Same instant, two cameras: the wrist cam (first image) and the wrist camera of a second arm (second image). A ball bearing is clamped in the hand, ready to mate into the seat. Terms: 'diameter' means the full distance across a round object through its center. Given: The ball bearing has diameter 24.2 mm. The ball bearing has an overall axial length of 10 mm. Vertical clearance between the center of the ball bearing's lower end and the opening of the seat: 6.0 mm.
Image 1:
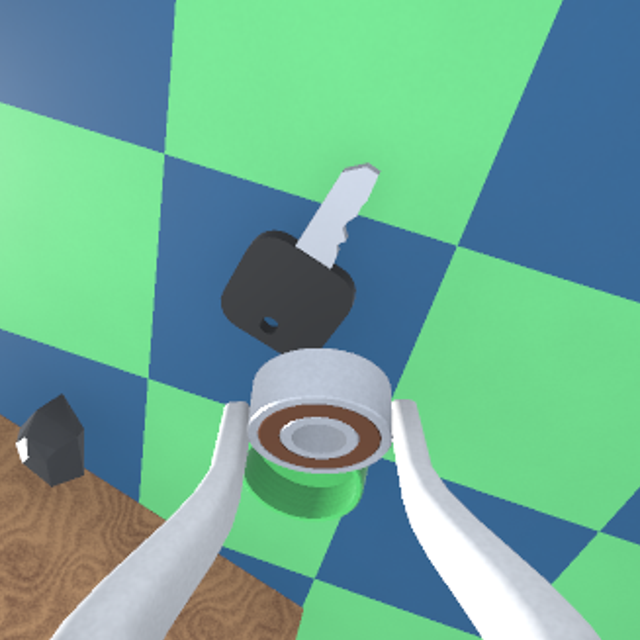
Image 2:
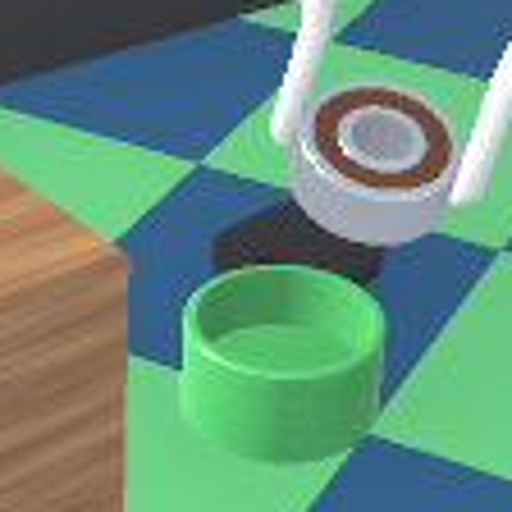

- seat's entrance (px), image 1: [298, 479]
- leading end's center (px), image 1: [321, 392]
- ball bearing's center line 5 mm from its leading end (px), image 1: [320, 416]
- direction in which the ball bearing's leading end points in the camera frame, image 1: [0.07, -0.79, 0.61]
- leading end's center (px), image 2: [369, 182]
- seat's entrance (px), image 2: [285, 317]
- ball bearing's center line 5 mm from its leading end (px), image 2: [376, 159]
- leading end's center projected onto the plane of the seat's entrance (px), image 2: [366, 217]
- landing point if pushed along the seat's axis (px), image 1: [328, 372]

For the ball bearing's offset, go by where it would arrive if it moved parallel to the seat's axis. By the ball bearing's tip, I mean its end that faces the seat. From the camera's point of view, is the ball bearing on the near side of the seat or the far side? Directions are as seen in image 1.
The near side.

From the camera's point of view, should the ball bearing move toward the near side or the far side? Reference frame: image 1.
Toward the far side.

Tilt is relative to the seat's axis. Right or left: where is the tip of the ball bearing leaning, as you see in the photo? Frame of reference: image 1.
left

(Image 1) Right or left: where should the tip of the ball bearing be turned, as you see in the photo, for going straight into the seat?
right

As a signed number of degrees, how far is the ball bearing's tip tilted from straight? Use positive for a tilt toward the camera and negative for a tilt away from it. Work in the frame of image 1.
+13°

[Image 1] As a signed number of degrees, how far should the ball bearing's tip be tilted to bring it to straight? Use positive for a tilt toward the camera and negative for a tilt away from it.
-13°
